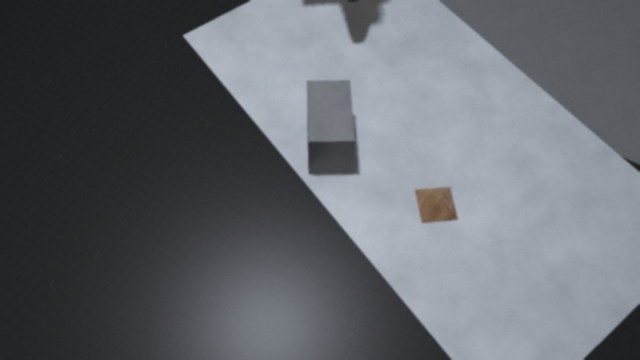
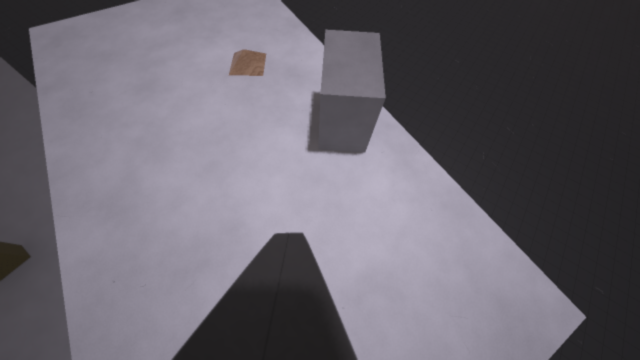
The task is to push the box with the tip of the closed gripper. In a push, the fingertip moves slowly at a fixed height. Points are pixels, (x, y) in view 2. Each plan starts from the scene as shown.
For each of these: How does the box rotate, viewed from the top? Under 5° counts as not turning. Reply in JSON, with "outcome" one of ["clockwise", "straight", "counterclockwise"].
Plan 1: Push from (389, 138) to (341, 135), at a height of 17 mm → {"outcome": "clockwise"}
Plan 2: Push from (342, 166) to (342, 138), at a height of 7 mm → {"outcome": "straight"}
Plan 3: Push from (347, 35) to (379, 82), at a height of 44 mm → {"outcome": "clockwise"}
